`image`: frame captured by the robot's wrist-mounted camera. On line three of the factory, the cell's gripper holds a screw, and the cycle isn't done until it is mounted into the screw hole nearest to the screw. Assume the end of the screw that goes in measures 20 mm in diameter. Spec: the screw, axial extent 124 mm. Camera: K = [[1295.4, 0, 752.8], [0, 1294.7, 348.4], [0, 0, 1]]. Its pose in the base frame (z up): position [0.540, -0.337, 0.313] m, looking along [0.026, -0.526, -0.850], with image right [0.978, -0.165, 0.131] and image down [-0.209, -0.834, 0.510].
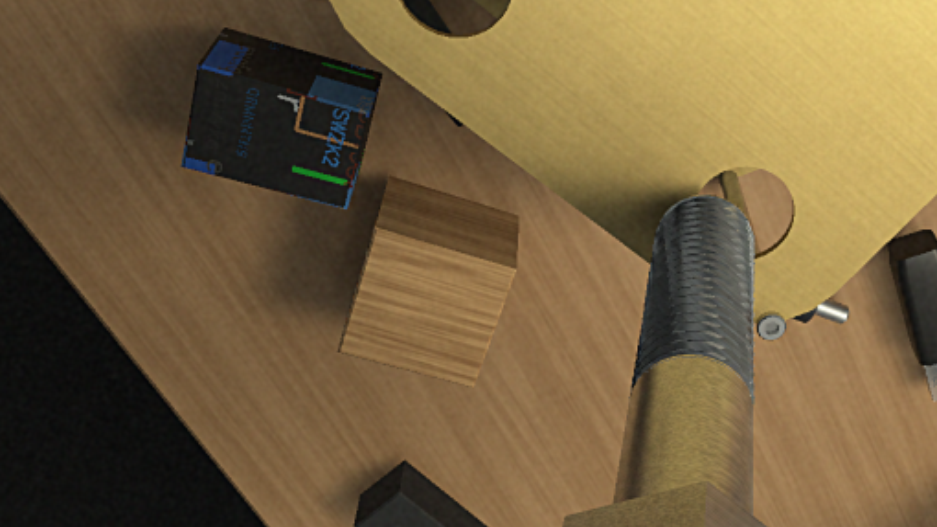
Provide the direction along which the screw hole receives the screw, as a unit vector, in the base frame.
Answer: [0.00, 0.00, -1.00]
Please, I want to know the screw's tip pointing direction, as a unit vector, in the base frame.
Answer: [0.12, -0.06, -0.99]
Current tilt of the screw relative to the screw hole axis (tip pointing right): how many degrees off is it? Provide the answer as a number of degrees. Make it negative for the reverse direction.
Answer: 6.9
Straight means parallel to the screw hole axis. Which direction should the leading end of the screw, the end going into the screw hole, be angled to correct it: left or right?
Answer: left
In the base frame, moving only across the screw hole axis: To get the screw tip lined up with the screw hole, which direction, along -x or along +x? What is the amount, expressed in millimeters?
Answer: +x, 8.6 mm
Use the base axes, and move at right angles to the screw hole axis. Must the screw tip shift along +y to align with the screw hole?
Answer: yes
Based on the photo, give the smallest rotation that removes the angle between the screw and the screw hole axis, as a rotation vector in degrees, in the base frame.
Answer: [3, 7, 0]
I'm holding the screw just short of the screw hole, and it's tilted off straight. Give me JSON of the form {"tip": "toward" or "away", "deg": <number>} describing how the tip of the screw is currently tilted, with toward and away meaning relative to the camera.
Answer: {"tip": "away", "deg": 3.6}
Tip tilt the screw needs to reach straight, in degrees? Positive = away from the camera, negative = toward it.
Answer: -3.6°
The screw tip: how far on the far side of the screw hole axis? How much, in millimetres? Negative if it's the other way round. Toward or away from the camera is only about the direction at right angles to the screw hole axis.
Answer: 1.8
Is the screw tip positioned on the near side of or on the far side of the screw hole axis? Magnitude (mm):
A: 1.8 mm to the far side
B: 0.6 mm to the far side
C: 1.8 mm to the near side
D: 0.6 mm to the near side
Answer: A
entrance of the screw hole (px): [743, 214]
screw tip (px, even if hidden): [704, 238]
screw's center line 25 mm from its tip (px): [700, 294]
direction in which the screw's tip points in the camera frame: [0.00, -0.48, 0.87]
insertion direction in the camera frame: [-0.13, -0.51, 0.85]
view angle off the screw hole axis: 25.9 degrees
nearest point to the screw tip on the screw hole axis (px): [745, 219]
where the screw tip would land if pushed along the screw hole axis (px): [703, 233]
